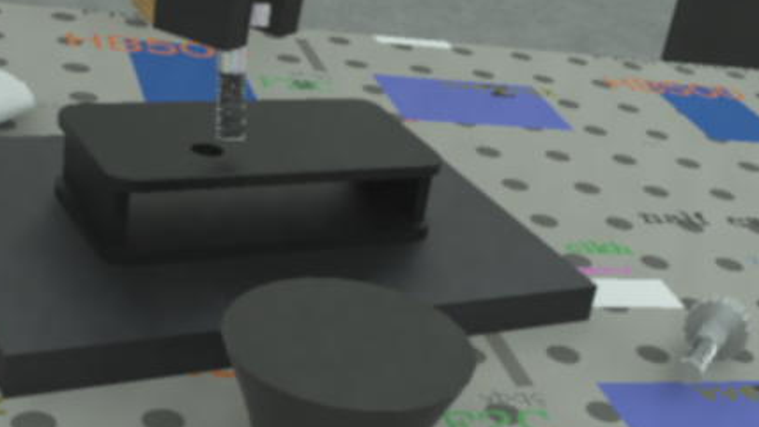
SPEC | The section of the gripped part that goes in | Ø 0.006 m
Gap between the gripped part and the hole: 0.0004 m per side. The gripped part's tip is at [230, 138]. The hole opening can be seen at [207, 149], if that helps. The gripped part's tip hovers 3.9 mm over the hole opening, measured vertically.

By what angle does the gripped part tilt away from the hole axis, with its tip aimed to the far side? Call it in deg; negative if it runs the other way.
-15

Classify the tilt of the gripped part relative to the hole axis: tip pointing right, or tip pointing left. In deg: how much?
right, 6°

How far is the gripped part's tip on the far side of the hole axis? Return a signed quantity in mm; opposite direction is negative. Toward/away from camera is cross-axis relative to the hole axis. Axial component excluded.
-2.0

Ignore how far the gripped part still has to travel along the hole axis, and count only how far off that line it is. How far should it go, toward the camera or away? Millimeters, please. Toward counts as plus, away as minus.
-2.0 mm

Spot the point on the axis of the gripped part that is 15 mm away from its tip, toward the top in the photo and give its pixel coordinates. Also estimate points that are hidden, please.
[231, 62]

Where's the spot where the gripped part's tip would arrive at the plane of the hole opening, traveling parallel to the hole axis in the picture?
[228, 156]

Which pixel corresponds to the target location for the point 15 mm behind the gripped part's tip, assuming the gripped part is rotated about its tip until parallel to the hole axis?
[238, 67]
